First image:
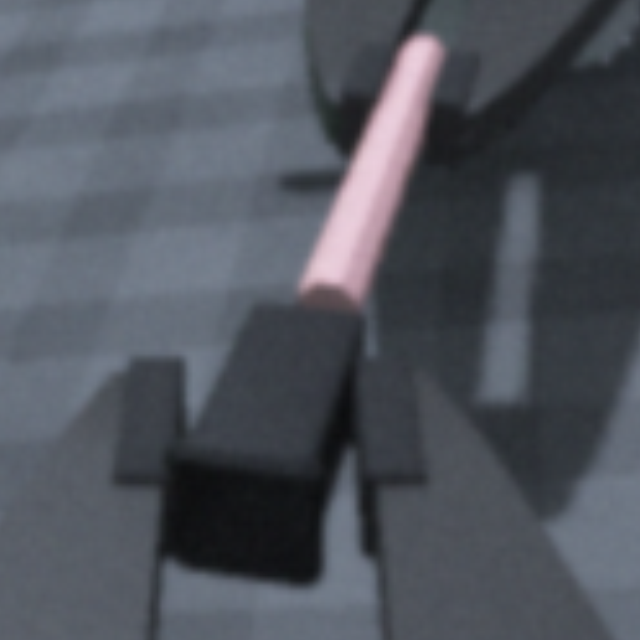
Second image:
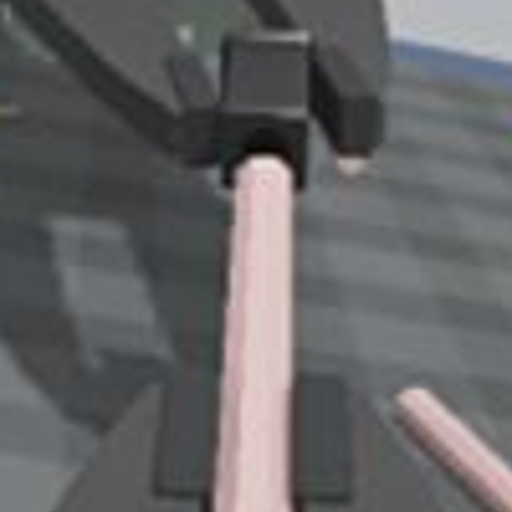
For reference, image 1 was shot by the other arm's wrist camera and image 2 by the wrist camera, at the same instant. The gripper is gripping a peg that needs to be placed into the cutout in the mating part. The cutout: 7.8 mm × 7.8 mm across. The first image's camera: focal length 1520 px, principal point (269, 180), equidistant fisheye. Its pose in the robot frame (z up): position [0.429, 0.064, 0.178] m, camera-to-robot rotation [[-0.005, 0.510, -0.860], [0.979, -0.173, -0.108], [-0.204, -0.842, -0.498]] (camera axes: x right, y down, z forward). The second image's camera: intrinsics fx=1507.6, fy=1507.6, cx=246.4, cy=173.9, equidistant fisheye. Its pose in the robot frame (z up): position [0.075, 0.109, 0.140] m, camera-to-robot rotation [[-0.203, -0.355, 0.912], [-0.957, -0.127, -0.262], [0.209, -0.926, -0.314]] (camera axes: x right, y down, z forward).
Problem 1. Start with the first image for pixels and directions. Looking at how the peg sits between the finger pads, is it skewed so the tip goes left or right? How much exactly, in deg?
0.0°
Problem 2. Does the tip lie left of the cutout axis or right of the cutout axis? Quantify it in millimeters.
right, 0.1 mm
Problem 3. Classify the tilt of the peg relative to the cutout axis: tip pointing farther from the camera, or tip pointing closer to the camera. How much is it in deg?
0.0°
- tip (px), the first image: (327, 308)
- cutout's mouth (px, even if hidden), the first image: (308, 354)
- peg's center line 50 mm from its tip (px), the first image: (392, 142)
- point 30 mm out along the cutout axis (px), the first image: (355, 235)
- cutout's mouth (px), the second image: (265, 151)
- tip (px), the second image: (263, 181)
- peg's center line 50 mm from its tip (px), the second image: (257, 365)
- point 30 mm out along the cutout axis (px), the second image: (262, 243)
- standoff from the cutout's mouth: 10.6 mm
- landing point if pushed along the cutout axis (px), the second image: (264, 151)
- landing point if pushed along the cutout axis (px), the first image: (309, 354)
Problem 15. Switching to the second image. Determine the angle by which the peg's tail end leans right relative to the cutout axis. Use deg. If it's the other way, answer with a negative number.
0.0
